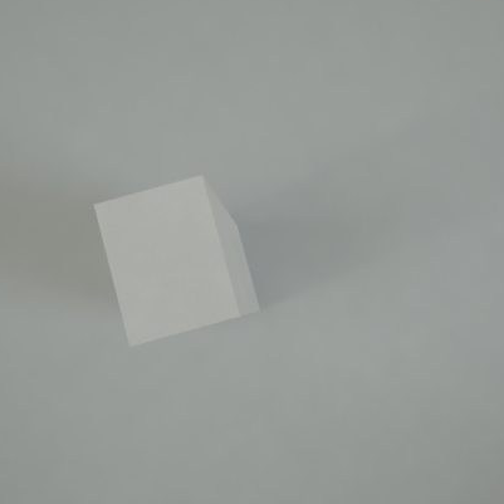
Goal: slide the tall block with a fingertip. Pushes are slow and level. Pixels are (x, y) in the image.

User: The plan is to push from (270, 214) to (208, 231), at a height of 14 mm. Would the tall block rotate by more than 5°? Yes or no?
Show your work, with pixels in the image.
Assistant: In the image, it goes mostly left.
The center of mass is at (197, 270). Projected to the push's height, it's at (211, 275).
The push's line passes above the center of mass.
Pushing left, above the center of mass, turns it counterclockwise.
Answer: Yes
